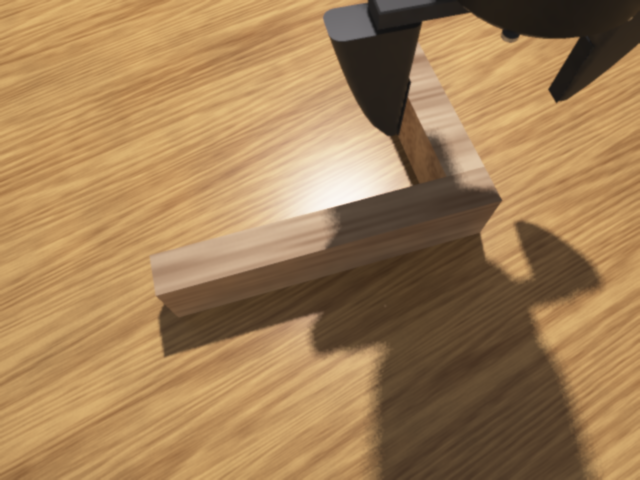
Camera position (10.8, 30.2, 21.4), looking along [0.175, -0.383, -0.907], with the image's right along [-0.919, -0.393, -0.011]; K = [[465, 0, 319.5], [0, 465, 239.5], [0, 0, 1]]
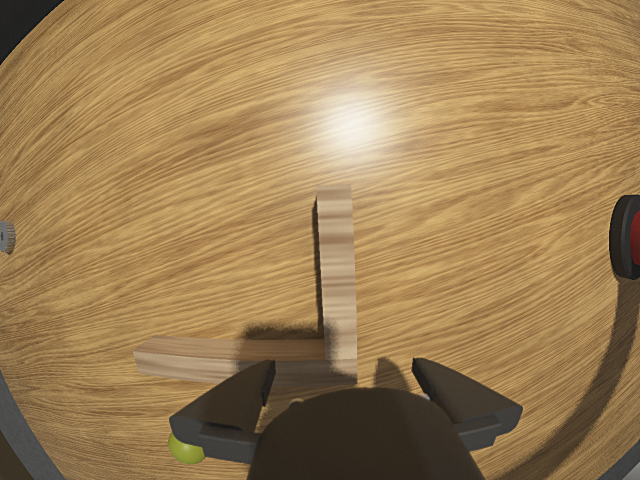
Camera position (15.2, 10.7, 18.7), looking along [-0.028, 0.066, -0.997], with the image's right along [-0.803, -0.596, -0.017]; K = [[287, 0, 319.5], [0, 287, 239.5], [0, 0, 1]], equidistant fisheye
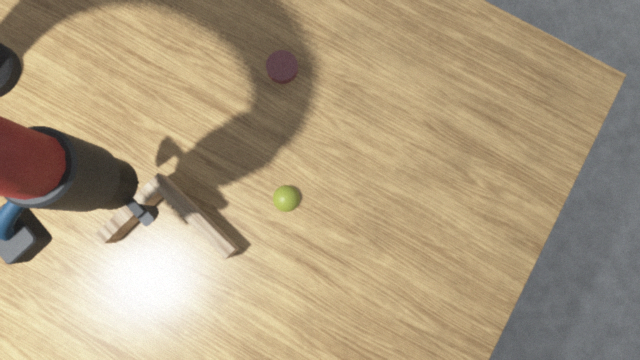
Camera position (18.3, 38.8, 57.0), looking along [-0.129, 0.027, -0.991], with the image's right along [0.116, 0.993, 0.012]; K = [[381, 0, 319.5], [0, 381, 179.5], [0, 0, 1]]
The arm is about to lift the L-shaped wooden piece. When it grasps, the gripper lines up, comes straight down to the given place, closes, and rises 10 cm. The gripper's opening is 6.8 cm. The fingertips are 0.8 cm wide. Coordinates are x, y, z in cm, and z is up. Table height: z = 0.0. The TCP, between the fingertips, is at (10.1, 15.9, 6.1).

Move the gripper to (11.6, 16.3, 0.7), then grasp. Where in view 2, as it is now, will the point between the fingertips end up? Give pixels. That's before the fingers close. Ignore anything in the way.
(317, 319)

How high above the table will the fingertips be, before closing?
0.7 cm

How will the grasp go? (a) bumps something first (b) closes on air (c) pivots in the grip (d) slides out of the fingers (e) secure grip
e

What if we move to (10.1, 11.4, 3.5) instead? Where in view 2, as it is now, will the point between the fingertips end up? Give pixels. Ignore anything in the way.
(390, 284)

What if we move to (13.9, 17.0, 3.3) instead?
(276, 321)

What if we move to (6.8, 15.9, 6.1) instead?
(393, 396)

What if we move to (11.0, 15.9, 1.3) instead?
(329, 324)
